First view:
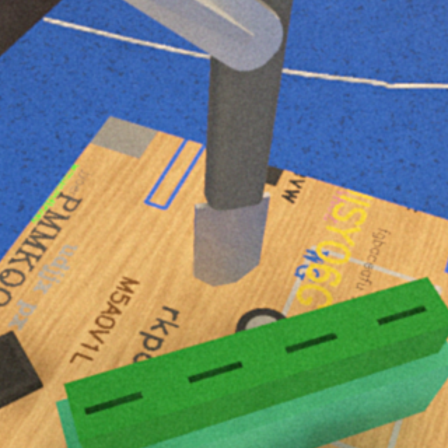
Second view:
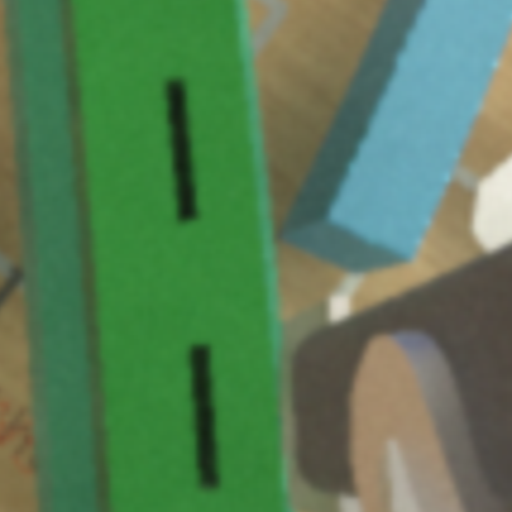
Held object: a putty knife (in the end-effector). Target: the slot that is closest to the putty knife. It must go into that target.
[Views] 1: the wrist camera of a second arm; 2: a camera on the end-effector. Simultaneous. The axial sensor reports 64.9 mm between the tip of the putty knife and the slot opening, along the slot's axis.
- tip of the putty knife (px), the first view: (224, 283)
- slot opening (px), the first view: (215, 372)
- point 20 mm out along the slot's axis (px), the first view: (215, 349)
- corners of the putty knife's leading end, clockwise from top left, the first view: (212, 284), (235, 280), (236, 282), (213, 286)
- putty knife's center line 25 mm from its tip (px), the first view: (229, 233)
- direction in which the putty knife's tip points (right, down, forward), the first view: [-0.07, 0.54, 0.84]
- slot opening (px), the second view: (204, 417)
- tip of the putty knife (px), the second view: (284, 416)
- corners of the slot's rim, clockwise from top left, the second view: (188, 345), (209, 343), (219, 488), (198, 491)
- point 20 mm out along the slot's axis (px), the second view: (224, 422)
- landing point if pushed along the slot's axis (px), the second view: (203, 401)
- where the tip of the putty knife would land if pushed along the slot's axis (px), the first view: (221, 370)

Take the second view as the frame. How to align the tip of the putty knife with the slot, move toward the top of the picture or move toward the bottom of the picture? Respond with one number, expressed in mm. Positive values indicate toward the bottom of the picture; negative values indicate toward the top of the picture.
2.9

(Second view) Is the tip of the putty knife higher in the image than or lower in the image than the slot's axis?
higher

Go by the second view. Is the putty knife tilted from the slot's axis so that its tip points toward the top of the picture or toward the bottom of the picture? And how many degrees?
3.6° down

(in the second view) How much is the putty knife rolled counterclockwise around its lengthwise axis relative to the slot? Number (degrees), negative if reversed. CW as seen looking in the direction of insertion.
-2.5
